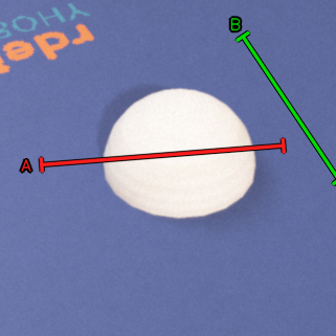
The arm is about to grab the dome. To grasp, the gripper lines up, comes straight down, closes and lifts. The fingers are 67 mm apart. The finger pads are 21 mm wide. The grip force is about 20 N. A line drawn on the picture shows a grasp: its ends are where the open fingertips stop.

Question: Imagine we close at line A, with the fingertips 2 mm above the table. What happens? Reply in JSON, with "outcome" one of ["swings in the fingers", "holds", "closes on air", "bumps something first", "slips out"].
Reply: {"outcome": "holds"}
